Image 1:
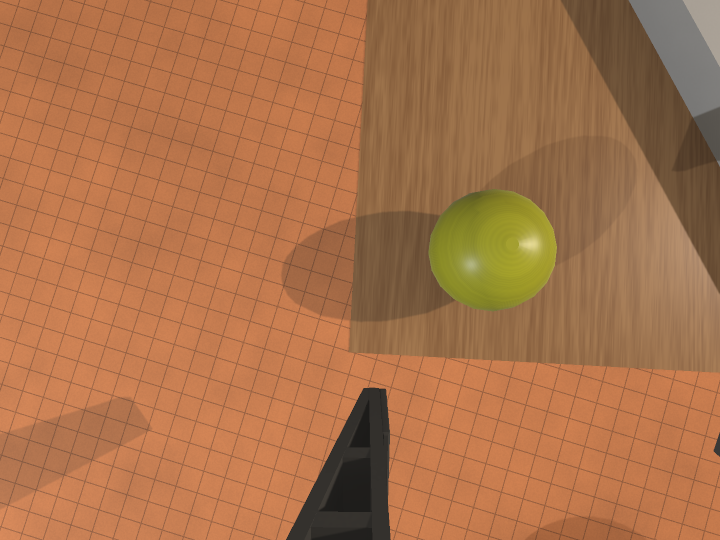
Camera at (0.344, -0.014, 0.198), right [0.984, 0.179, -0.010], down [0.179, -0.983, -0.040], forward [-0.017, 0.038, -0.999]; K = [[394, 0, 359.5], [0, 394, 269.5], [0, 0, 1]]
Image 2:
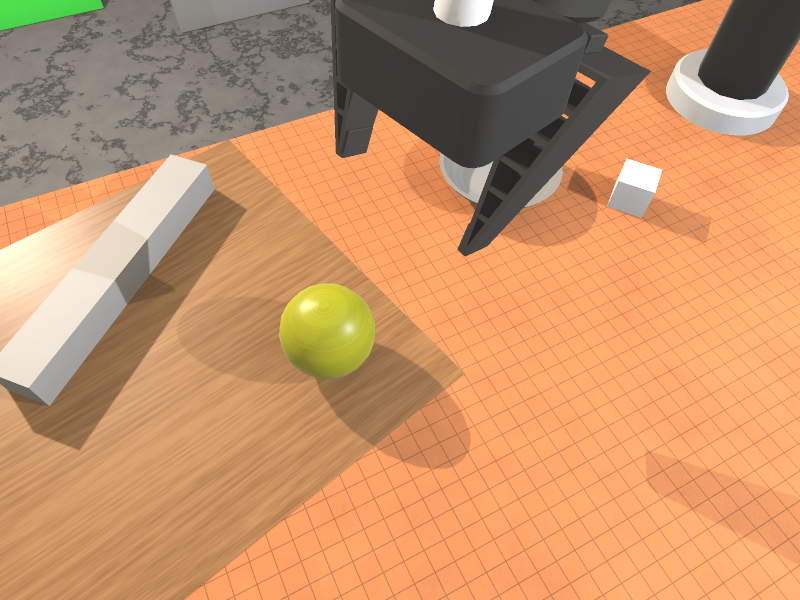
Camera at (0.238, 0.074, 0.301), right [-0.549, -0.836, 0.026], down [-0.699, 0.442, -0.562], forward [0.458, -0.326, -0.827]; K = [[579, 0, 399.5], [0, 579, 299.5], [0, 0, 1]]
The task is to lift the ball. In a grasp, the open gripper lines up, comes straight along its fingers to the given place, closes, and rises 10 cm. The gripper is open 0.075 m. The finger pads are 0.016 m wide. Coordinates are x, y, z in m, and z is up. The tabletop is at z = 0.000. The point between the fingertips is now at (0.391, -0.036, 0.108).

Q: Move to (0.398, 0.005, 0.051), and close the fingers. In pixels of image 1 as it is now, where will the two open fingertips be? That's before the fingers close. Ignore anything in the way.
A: (414, 260) and (616, 261)

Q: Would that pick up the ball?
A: No

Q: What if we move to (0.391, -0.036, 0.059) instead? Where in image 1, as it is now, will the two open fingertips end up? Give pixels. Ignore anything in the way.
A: (377, 371) and (593, 372)

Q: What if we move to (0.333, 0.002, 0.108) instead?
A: (169, 209) and (495, 209)

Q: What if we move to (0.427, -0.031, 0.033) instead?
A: (464, 360) and (647, 362)
